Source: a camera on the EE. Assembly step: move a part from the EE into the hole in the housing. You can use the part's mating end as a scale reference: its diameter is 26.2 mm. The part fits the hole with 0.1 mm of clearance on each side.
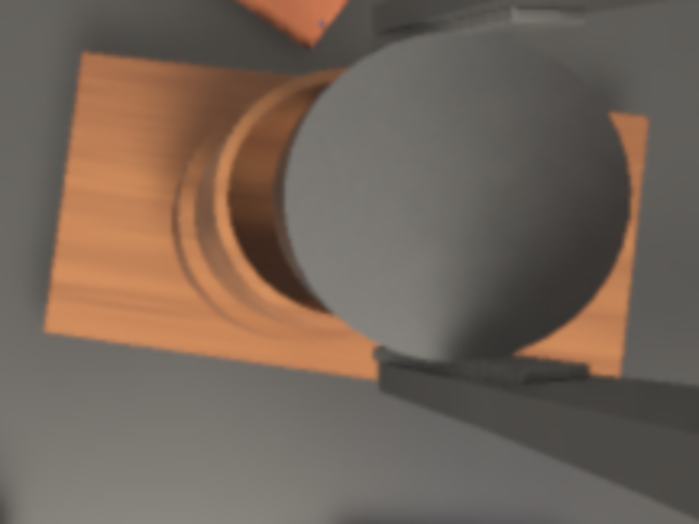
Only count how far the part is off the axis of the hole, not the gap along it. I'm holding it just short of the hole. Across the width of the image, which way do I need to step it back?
To the left.
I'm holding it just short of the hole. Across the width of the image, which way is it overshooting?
To the right.
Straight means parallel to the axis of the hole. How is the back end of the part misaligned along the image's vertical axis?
Tilted down
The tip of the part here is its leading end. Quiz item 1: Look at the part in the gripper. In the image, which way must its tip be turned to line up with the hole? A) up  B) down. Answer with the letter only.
B
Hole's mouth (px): (348, 197)
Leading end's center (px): (384, 198)
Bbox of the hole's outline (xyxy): [227, 80, 473, 316]
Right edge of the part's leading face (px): (500, 197)
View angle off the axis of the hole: 13°
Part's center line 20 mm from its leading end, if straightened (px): (441, 177)
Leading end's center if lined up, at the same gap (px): (369, 188)
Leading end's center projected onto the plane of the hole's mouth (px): (362, 207)
